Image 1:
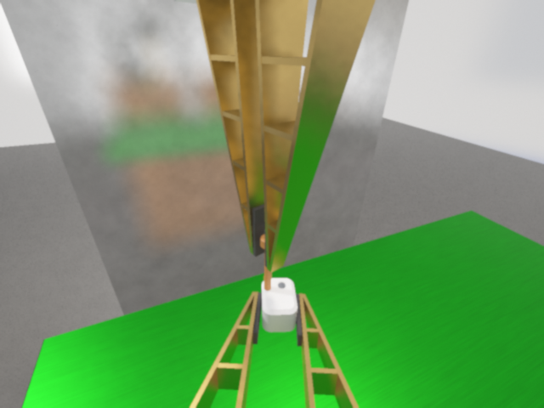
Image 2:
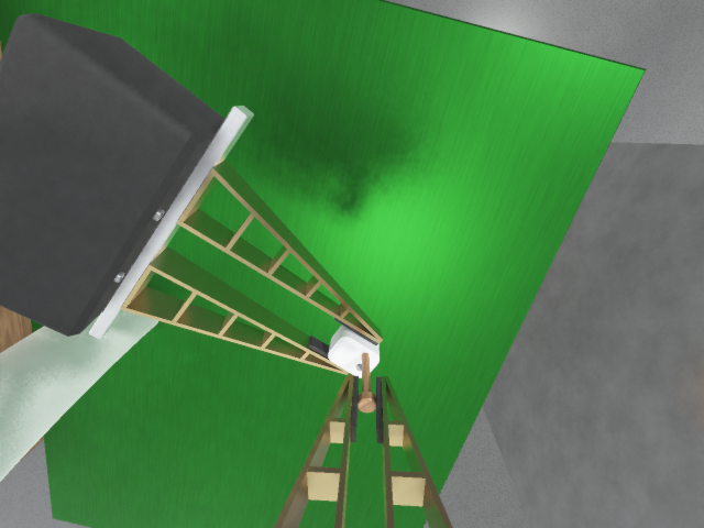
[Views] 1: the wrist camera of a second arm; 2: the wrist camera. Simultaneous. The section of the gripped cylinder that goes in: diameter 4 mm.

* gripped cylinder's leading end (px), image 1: (267, 288)
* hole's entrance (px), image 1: (281, 284)
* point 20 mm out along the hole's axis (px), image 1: (283, 258)
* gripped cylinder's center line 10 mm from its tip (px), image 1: (267, 274)
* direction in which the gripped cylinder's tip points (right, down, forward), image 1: [-0.02, 0.90, 0.44]
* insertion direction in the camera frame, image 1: [-0.02, 0.87, 0.48]
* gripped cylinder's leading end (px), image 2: (365, 355)
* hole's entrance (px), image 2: (359, 367)
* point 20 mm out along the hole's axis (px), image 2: (358, 394)
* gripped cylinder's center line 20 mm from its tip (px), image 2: (366, 382)
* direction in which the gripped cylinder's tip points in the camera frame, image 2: [0.02, -0.38, 0.93]
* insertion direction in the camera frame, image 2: [0.06, -0.35, 0.94]
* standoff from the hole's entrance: 0.3 mm
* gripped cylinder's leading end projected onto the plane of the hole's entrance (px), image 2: (365, 355)
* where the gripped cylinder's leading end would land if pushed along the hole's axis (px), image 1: (267, 288)

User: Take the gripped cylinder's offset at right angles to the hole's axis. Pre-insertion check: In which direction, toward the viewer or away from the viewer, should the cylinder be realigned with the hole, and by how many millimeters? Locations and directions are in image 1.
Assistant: Away from the viewer, 3.1 mm

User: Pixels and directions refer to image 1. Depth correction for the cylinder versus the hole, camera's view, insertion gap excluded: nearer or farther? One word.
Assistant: farther

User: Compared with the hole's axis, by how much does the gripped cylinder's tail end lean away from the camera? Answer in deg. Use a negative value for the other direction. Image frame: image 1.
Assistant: 3

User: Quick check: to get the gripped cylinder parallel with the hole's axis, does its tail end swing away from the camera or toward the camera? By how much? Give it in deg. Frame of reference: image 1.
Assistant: 3 degrees toward

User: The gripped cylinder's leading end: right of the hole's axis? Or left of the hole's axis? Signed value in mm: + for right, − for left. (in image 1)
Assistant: -8.1

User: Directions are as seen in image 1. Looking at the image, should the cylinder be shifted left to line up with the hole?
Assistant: No

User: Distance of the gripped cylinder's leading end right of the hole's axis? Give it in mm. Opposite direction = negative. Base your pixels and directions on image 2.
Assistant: 2.6
